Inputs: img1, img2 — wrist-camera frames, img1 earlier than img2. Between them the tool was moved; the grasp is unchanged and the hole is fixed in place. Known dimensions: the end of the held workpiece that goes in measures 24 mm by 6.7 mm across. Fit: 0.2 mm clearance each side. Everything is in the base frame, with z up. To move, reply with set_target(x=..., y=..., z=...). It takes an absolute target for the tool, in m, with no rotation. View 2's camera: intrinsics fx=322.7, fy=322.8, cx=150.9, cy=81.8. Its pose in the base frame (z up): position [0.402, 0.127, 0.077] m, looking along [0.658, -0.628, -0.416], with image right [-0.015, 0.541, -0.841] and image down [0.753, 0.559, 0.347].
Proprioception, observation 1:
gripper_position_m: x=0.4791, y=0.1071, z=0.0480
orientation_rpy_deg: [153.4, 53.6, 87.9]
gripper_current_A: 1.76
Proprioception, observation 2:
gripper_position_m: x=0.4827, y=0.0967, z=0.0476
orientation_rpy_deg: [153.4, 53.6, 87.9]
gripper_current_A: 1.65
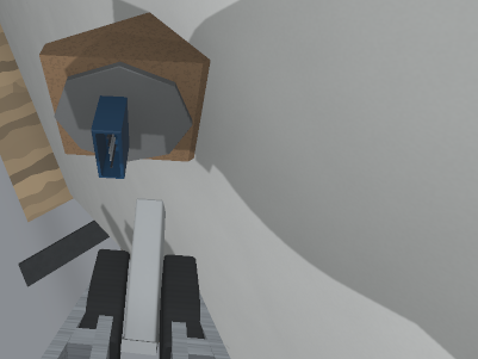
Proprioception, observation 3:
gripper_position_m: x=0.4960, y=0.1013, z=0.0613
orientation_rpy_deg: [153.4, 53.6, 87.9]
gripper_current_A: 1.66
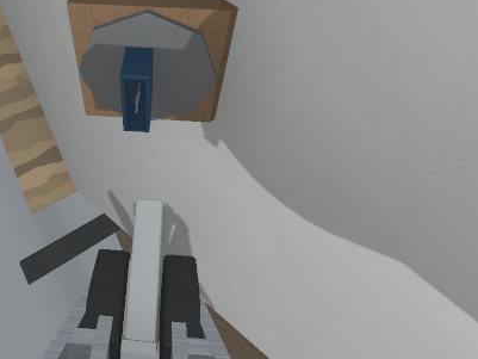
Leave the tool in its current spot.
set_target(x=0.4960, y=0.1013, z=0.0613)

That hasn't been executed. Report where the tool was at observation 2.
x=0.4827, y=0.0967, z=0.0476

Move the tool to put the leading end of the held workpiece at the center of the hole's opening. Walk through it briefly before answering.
Now at x=0.4960, y=0.1013, z=0.0613
Move by x=-0.0059, y=-0.0306, z=-0.0128
x: 0.4960 - 0.0059 = 0.4901
y: 0.1013 - 0.0306 = 0.0707
z: 0.0613 - 0.0128 = 0.0485
Answer: set_target(x=0.4901, y=0.0707, z=0.0485)
